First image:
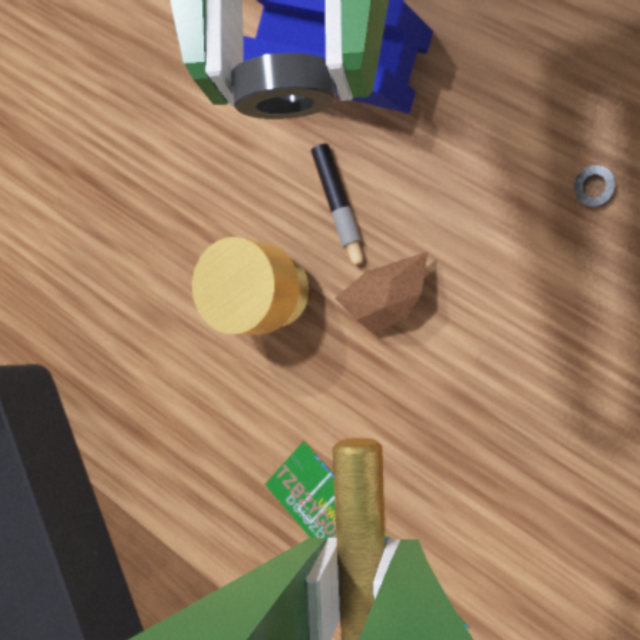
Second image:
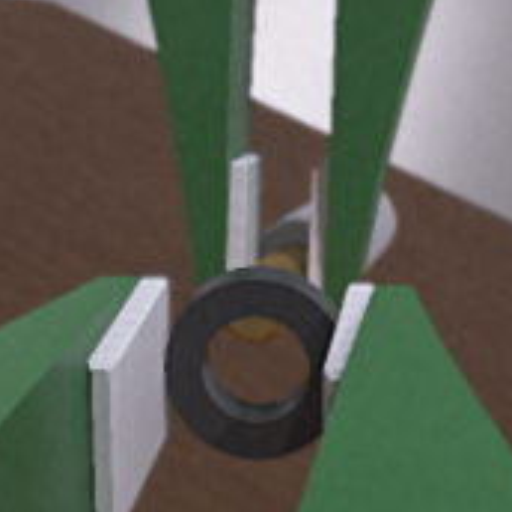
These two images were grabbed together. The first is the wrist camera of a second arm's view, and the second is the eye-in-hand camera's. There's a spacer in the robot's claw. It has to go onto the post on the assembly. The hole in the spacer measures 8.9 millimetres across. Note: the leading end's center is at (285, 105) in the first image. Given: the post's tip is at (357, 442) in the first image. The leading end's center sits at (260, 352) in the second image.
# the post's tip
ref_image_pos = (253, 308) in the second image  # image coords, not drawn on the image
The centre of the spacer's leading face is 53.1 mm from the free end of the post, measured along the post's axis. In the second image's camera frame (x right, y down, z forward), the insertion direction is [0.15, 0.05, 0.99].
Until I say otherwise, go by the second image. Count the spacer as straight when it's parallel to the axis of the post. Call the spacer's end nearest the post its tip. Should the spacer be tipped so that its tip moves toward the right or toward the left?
Its tip should move toward the right.
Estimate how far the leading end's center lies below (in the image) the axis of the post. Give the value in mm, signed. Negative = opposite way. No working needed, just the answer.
-2.9
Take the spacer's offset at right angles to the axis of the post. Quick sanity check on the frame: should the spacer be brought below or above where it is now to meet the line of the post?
Below
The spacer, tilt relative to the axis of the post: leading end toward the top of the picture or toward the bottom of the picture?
Up
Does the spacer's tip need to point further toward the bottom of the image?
Yes
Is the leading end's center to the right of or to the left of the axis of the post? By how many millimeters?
Right, 8.5 mm
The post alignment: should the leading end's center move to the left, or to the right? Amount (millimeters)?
Left, 8.5 mm
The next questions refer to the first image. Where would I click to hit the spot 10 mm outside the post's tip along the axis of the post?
(354, 382)
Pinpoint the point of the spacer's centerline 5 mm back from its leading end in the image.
(282, 71)
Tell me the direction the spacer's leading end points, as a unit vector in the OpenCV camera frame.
[0.10, 0.99, 0.04]
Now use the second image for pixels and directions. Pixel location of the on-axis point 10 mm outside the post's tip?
(240, 319)
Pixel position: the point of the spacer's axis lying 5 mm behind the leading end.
(255, 369)
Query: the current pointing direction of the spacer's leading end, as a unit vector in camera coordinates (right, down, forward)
[0.08, -0.08, 0.99]
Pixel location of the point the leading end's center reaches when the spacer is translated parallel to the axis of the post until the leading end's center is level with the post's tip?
(326, 284)
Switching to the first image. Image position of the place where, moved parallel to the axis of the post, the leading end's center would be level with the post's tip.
(303, 447)
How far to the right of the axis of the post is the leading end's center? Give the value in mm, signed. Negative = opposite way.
-8.8
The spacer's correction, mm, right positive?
8.8 mm
